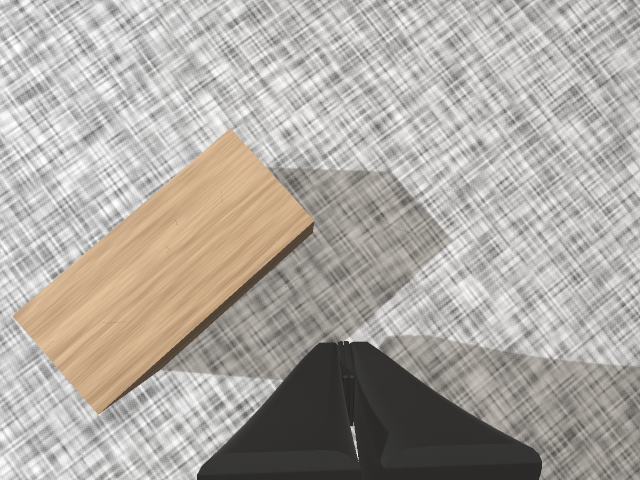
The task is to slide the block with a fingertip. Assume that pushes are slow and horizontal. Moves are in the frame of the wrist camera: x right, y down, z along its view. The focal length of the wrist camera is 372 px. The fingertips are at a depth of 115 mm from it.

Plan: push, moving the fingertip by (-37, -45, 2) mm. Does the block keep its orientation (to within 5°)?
No.

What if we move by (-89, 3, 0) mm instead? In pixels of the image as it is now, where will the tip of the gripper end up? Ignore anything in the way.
(57, 375)

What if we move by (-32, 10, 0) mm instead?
(239, 395)

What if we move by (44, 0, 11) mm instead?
(471, 353)

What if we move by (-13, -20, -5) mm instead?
(301, 303)
